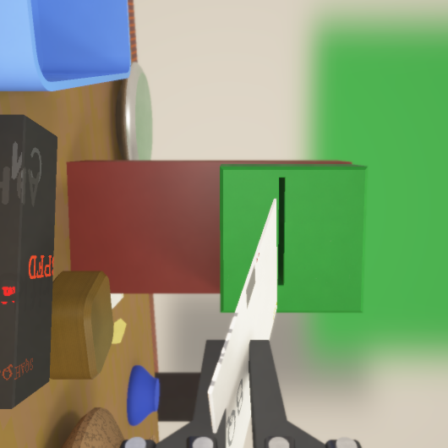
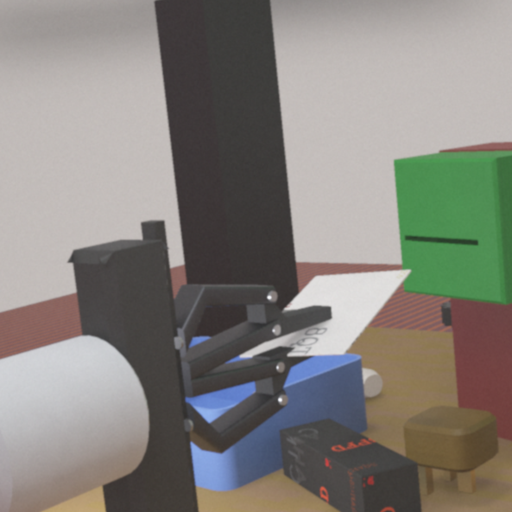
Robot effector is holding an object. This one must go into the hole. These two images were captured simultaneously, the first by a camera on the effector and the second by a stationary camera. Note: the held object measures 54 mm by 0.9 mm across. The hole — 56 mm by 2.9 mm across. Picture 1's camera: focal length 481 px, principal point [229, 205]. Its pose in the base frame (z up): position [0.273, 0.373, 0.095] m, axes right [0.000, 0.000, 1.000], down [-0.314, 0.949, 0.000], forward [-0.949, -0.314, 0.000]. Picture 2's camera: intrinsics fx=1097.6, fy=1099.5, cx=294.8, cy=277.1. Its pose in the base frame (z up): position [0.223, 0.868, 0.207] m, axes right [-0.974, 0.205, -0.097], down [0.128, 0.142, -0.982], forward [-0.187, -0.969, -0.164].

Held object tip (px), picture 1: [275, 256]
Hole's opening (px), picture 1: [281, 232]
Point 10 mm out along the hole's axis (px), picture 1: [283, 235]
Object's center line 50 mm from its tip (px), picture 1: [248, 353]
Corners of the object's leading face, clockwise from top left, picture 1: [274, 201], [276, 201], [276, 304], [274, 304]
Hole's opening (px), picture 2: [439, 240]
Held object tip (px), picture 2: [362, 273]
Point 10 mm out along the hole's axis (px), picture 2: [426, 243]
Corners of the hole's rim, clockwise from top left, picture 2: [404, 235], [477, 240], [477, 245], [404, 240]
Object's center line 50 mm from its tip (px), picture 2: [323, 318]
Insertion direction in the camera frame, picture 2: [0.80, -0.18, 0.58]
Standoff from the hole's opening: 55.7 mm
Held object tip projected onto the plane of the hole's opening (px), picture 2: [441, 255]
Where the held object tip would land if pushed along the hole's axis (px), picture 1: [265, 232]
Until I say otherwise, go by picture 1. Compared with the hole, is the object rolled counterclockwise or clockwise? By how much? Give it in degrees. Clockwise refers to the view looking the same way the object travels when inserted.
0°
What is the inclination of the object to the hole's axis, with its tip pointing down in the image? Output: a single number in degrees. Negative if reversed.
-24
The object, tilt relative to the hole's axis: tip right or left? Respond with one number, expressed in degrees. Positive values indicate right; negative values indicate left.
14
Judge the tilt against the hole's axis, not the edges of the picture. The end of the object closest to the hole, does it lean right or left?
It leans right.
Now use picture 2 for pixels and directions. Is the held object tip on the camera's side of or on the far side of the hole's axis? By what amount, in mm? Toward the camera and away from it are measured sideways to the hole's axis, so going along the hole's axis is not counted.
Far side, 1.6 mm
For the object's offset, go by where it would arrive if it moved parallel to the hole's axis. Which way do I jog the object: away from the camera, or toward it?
toward
